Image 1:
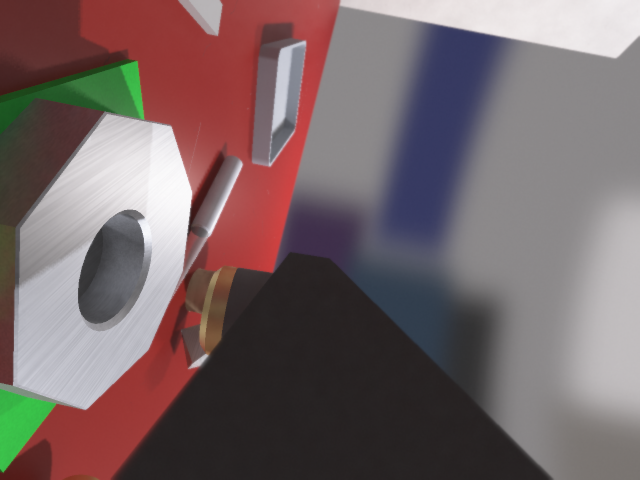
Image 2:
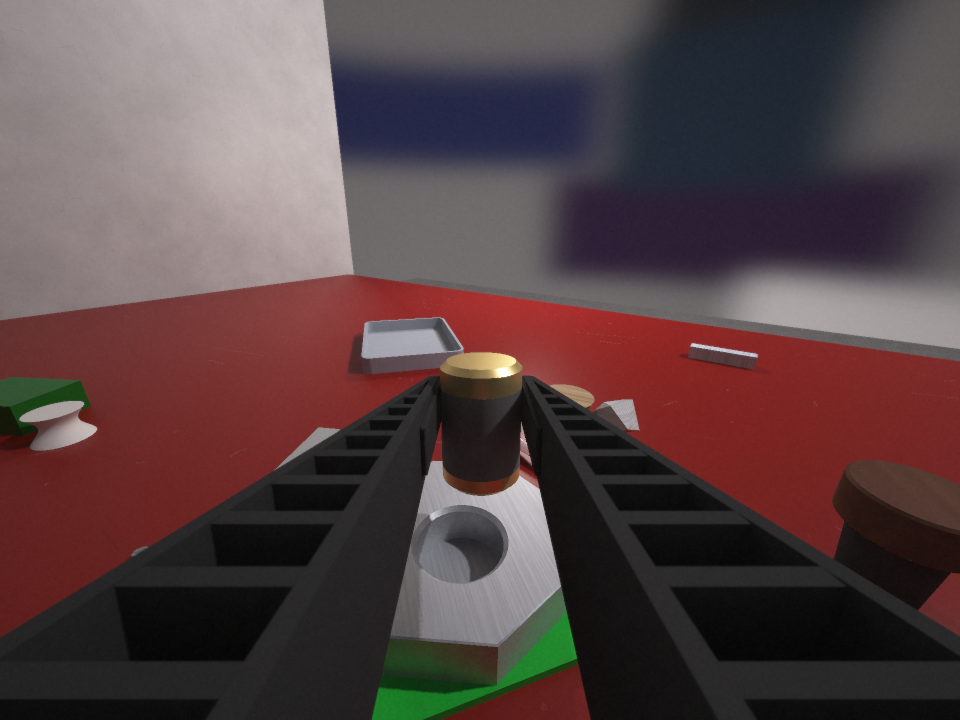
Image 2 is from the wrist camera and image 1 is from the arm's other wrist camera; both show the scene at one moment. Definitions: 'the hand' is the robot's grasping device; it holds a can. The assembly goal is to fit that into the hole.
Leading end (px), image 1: (210,308)
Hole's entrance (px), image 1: (120,269)
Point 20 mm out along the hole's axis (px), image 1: (189,283)
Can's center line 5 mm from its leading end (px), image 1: (227,310)
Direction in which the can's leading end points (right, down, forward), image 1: [-0.98, -0.16, -0.09]
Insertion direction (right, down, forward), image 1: [-0.98, -0.20, 0.02]
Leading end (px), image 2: (481,476)
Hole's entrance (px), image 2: (460,539)
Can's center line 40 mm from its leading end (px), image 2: (481,362)
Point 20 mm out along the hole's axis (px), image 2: (459,495)
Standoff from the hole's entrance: 26 mm
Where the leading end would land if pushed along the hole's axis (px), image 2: (480,535)
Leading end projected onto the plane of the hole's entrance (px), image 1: (124,290)
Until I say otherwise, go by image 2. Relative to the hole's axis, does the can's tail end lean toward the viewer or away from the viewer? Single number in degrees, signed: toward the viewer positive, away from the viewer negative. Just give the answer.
-7
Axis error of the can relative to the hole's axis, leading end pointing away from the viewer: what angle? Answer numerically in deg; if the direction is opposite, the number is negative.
-7
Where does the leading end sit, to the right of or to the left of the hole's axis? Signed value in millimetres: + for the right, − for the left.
7
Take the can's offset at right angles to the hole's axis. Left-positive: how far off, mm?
-7 mm
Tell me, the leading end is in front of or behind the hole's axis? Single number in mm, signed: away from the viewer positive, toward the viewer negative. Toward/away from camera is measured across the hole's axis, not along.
2
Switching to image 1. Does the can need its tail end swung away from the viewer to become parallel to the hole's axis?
No
